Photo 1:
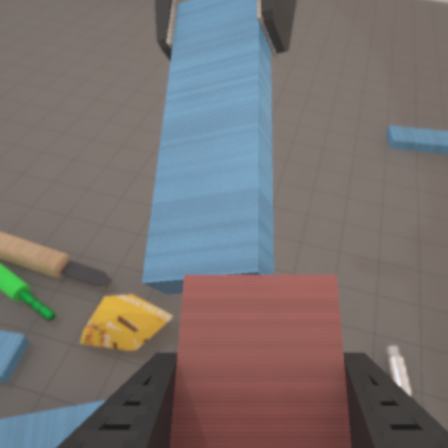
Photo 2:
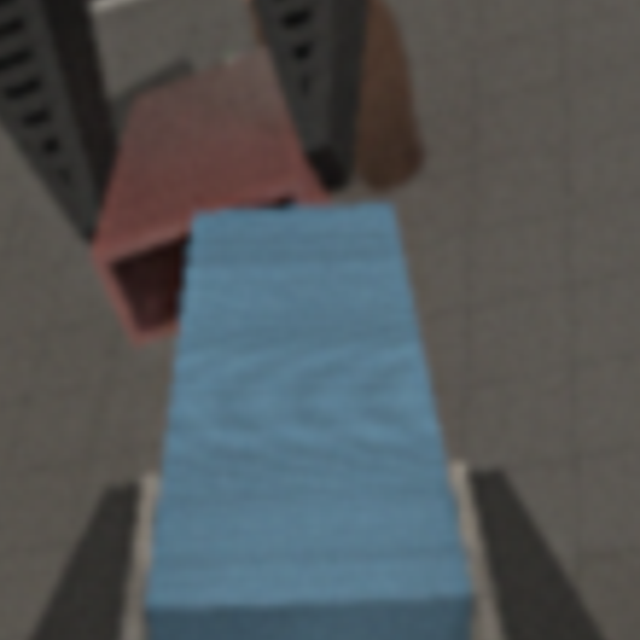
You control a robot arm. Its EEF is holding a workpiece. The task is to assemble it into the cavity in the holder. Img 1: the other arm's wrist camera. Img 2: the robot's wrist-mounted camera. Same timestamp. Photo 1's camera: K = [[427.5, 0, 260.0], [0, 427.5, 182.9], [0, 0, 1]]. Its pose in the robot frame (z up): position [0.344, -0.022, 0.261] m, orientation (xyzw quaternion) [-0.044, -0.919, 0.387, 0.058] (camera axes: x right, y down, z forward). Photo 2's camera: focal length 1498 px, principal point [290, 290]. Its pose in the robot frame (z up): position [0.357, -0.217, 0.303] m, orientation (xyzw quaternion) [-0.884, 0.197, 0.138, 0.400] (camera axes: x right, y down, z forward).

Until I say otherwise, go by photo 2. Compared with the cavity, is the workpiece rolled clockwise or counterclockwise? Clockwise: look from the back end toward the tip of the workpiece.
Clockwise
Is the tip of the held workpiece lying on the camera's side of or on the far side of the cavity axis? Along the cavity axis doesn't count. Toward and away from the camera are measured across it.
Camera's side
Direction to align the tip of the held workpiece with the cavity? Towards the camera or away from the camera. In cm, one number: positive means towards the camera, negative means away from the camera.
-0.32
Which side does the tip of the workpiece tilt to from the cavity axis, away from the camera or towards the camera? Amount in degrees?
0°
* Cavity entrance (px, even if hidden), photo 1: [260, 284]
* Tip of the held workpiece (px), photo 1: [208, 284]
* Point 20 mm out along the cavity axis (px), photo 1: [260, 194]
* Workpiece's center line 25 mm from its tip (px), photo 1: [214, 175]
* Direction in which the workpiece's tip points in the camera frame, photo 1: [0.00, 0.88, -0.47]
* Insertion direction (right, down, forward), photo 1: [0.00, 0.88, -0.47]
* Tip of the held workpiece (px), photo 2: [294, 244]
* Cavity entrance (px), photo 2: [215, 266]
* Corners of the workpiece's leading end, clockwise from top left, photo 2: [194, 211], [391, 203], [392, 277], [199, 285]
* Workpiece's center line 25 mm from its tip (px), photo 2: [298, 331]
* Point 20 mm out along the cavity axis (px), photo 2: [209, 335]
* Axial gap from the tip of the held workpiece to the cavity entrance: 0.02 cm
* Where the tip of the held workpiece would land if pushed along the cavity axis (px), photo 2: [294, 244]
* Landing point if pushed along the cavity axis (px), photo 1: [208, 285]
